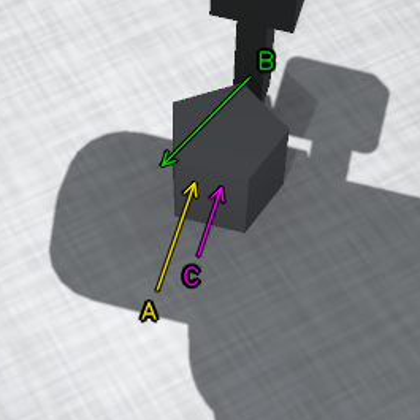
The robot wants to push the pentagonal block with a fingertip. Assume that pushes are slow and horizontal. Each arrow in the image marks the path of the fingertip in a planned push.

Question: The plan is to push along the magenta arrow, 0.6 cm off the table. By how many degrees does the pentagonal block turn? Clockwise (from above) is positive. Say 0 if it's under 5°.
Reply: 0
